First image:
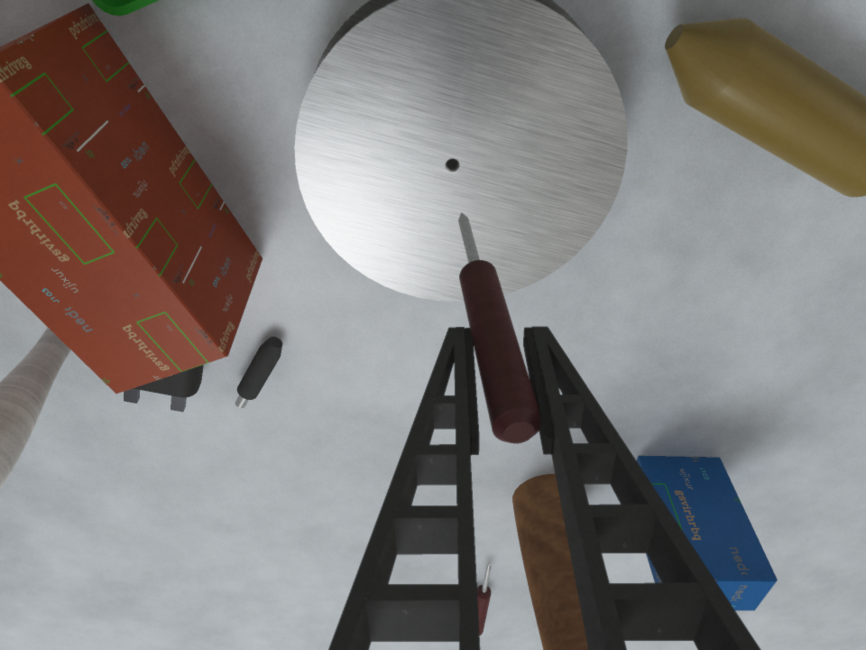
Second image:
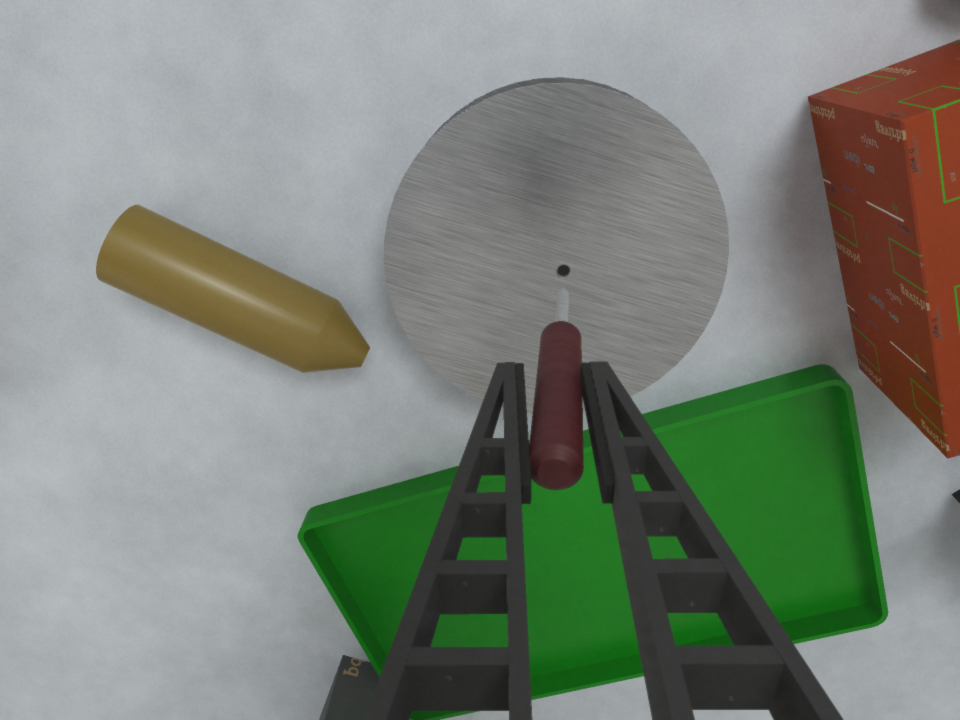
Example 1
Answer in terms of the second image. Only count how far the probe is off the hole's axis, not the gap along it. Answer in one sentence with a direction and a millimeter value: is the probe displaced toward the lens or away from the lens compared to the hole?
It is displaced 4.1 mm toward the lens.
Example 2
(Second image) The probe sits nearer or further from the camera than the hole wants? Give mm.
Nearer, 4.1 mm.
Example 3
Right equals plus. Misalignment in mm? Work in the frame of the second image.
-1.1 mm
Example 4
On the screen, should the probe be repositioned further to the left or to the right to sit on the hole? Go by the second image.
It should be repositioned further to the right.
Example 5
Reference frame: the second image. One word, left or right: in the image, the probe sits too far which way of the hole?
left
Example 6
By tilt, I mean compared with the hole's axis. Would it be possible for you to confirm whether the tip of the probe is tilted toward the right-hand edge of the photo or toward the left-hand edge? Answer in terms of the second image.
It is tilted toward the right-hand edge.
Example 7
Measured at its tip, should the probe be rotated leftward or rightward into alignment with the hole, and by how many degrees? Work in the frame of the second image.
Leftward, 4°
